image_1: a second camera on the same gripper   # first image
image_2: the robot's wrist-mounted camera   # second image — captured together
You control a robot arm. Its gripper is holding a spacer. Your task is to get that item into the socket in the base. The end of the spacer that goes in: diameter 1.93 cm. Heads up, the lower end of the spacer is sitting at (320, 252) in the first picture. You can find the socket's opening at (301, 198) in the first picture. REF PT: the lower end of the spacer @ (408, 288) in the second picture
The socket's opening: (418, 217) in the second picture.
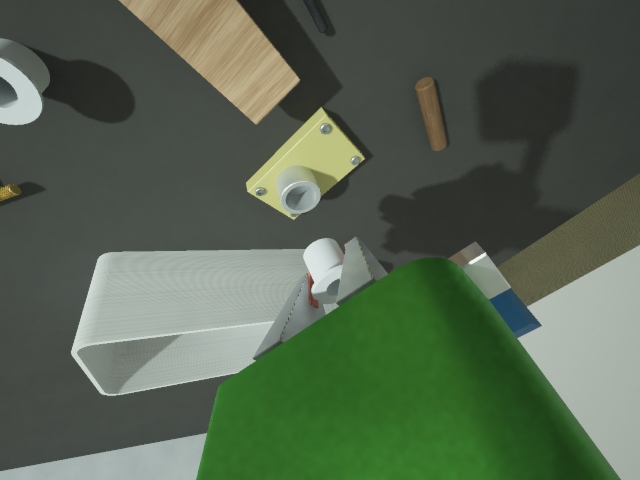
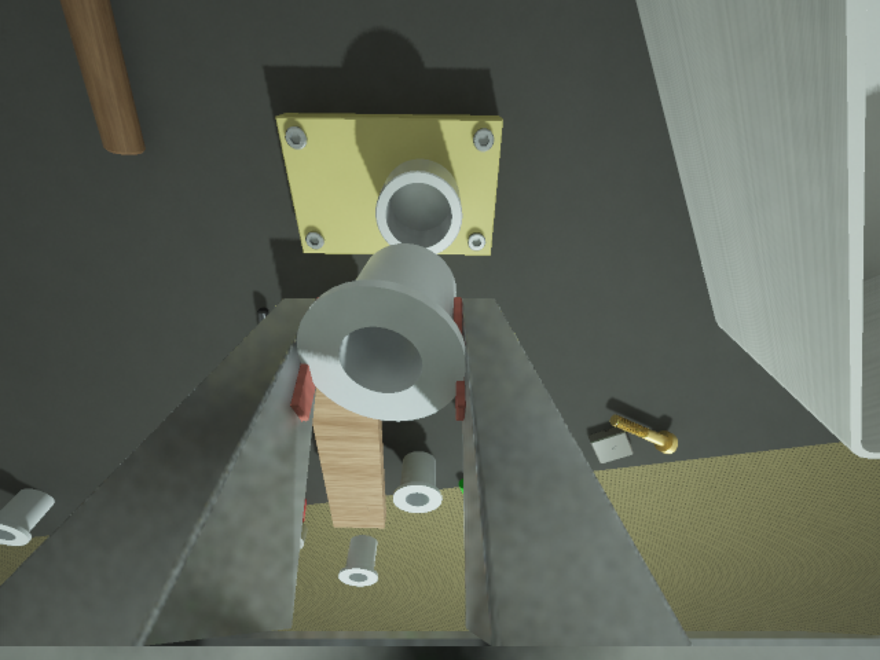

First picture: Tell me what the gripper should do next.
Tilt the spacer's rear end 6° left and 3° to the far side, pivoting on its leading end. Then push it straight in.
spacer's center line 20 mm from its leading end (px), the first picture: (336, 281)
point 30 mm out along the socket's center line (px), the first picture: (313, 233)
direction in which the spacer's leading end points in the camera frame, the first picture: [-0.36, -0.66, 0.66]
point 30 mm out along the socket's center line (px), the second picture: (413, 260)
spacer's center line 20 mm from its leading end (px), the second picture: (385, 348)
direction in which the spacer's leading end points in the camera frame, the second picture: [0.12, -0.57, 0.82]
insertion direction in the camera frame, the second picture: [0.00, -0.57, 0.82]
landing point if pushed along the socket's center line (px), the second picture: (418, 217)
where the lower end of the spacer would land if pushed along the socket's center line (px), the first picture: (301, 198)
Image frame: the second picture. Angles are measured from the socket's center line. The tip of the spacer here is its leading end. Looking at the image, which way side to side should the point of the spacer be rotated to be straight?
Left
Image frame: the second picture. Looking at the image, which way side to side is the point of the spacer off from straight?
Right
